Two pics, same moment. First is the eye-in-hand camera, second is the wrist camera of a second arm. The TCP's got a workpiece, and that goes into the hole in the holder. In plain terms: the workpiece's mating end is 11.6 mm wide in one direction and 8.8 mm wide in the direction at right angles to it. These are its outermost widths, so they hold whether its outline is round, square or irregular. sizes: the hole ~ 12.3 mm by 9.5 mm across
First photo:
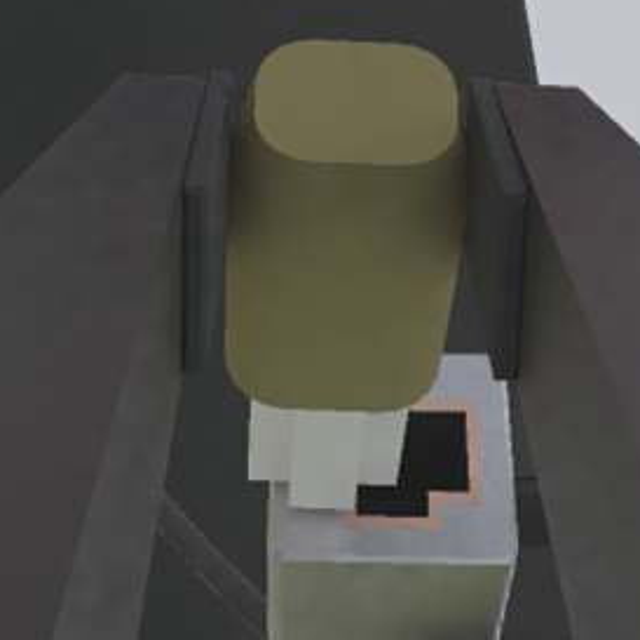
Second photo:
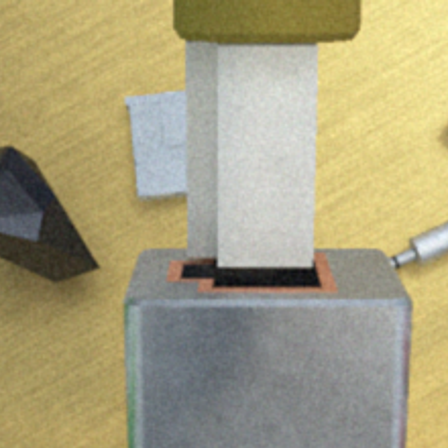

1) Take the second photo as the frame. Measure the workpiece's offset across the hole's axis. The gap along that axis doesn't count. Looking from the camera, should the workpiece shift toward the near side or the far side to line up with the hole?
Near side
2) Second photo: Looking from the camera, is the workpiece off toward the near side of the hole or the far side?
Far side
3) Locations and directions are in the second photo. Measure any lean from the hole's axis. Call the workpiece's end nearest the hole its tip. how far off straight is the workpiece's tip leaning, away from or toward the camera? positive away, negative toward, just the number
+2°
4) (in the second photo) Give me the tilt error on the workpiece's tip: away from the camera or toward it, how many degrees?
Away from the camera, 2°
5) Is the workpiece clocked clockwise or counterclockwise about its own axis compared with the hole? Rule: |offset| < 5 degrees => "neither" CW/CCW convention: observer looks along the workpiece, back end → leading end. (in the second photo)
neither
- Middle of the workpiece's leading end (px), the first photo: (322, 446)
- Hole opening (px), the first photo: (391, 449)
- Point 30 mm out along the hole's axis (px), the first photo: (414, 219)
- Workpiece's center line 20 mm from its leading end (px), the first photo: (336, 300)
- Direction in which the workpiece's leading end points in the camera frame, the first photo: [-0.06, 0.70, 0.71]
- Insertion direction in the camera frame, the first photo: [-0.03, 0.70, 0.71]
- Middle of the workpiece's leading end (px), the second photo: (263, 252)
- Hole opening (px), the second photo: (265, 271)
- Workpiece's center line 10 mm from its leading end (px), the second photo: (265, 110)
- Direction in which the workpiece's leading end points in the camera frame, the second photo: [0.00, 0.92, 0.40]
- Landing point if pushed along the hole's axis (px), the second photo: (263, 257)
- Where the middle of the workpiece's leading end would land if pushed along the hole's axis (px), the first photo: (322, 448)
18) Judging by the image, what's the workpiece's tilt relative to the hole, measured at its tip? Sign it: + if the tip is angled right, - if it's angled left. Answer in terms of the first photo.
-2°
